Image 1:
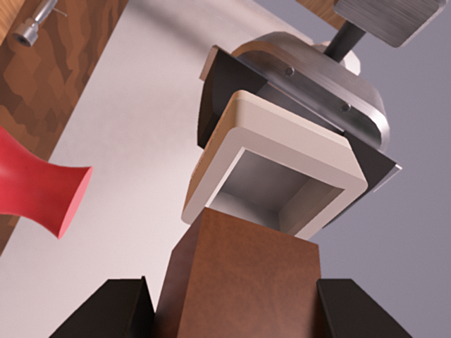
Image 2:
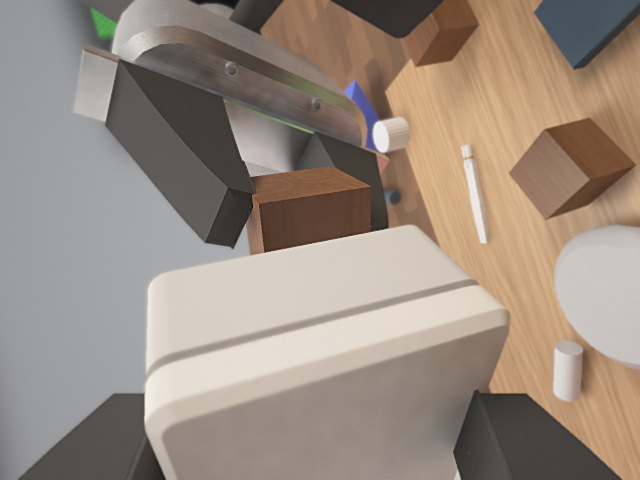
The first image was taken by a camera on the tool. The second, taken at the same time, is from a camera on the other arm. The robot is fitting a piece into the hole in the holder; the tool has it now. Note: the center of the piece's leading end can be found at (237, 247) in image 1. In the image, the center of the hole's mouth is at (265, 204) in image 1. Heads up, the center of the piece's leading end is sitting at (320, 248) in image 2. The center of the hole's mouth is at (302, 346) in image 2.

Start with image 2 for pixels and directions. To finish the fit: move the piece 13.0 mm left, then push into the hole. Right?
Not yet. Swing the piece's back end 4° right and 10° closer to the camera, pivoting on its leading end. Then make that move, and guide it straight in.
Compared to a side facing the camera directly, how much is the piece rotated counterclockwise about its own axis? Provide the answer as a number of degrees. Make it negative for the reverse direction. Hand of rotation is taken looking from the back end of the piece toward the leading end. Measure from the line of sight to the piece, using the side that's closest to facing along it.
35
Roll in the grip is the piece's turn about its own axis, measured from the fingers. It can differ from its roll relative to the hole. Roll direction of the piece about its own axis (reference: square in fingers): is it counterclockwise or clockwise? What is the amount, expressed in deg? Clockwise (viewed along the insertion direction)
clockwise, 24°
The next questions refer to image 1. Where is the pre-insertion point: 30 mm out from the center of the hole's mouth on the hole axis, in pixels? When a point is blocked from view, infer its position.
(270, 293)
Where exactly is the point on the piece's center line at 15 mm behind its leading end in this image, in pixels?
(230, 313)
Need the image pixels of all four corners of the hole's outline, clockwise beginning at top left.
(245, 153), (336, 191), (281, 242), (204, 216)
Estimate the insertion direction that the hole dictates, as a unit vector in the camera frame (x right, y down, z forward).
[0.07, -0.65, 0.76]
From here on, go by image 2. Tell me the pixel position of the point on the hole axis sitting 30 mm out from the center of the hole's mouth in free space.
(267, 260)
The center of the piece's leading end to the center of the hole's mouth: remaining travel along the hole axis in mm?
23.6 mm
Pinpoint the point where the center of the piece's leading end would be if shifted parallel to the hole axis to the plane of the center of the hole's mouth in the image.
(360, 313)
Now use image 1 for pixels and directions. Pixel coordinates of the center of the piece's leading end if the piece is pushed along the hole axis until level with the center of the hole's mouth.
(240, 182)
